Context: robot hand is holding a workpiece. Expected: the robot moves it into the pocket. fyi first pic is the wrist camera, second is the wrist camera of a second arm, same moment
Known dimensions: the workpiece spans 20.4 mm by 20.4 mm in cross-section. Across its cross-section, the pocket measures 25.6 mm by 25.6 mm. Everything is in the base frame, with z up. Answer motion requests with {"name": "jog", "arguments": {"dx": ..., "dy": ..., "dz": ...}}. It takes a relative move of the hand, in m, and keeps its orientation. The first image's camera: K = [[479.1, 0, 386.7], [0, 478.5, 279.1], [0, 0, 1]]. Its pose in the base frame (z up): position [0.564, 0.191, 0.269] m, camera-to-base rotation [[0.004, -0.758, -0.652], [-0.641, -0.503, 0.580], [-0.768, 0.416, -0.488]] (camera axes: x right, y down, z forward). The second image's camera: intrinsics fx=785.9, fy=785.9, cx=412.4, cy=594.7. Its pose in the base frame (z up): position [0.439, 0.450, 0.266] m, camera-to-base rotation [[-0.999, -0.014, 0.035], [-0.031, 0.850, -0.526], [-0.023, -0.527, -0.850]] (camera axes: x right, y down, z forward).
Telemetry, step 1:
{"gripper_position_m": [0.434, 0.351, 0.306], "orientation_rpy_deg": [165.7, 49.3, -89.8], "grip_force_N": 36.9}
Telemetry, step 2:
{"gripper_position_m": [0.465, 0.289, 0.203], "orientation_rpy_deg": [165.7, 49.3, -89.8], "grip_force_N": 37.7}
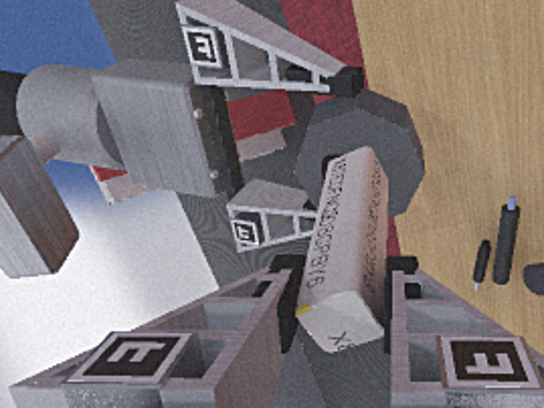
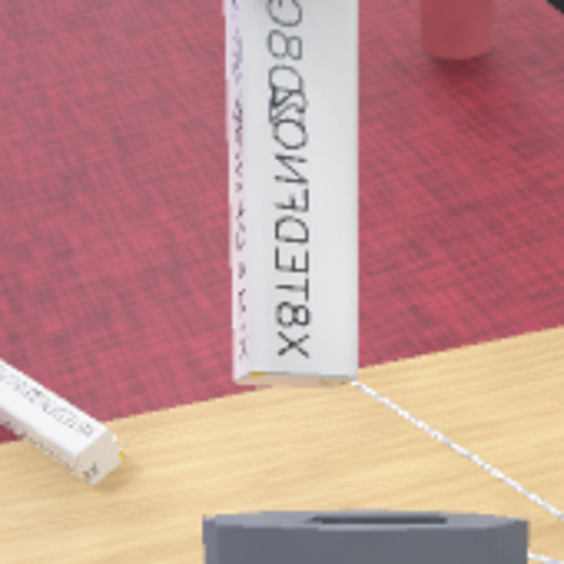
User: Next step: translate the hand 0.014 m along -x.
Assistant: {"name": "jog", "arguments": {"dx": -0.014, "dy": 0.000, "dz": 0.000}}

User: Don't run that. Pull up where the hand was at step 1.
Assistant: [0.434, 0.351, 0.306]

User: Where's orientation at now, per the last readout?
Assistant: [165.7, 49.3, -89.8]
